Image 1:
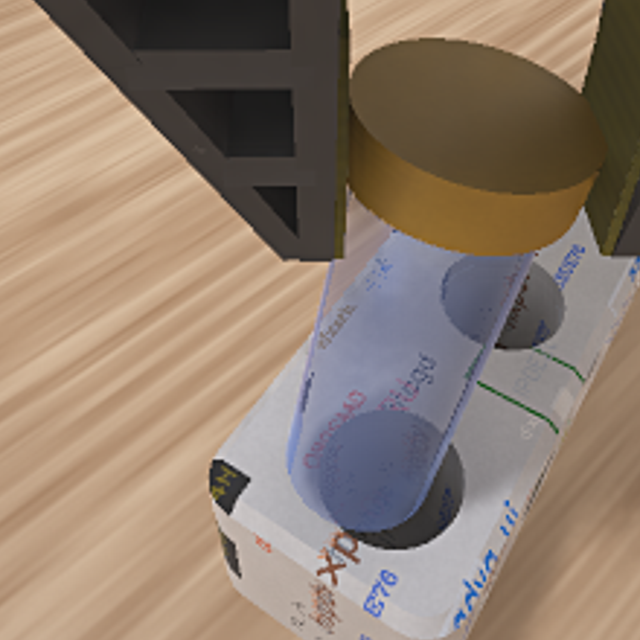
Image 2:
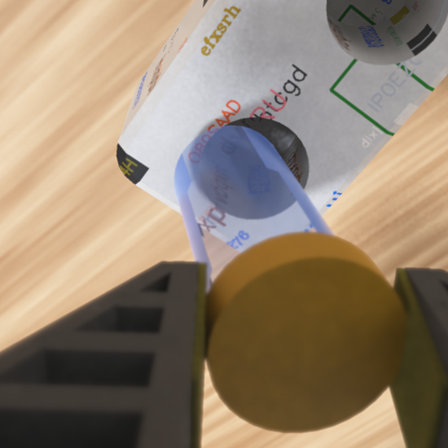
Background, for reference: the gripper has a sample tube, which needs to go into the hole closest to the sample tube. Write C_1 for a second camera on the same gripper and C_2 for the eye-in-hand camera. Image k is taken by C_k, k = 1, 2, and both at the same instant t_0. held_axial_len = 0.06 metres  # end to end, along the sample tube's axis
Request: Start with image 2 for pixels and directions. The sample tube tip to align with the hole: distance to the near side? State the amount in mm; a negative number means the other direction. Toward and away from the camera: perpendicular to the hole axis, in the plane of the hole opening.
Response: -0.3

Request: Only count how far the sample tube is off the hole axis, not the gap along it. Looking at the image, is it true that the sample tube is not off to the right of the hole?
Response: Yes

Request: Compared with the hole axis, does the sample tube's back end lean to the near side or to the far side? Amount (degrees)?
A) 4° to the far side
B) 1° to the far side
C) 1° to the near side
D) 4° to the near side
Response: D

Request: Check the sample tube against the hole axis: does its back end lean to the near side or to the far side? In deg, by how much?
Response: 4° to the near side

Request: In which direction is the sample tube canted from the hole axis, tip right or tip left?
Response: Left

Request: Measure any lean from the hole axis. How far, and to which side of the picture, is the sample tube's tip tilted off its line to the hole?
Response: 9° to the left

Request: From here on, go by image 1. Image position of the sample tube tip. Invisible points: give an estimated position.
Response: [357, 464]

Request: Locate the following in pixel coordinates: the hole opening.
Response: [391, 475]

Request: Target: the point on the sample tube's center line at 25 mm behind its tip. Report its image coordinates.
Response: [396, 348]

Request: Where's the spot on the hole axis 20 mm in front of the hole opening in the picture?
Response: [400, 400]

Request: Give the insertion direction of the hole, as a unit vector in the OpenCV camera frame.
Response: [0.00, 0.72, 0.70]

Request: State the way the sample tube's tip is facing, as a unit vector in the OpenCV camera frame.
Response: [-0.15, 0.76, 0.63]

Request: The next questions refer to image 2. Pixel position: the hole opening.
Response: [253, 170]

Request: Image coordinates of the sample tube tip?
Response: [227, 177]

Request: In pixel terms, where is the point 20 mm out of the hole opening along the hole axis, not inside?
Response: [256, 219]

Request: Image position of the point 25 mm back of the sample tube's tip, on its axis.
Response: [253, 231]

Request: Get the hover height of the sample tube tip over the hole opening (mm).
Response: 3.6

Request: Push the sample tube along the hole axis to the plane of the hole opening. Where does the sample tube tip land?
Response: [227, 169]

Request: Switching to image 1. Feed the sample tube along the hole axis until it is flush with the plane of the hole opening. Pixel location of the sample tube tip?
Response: [356, 476]
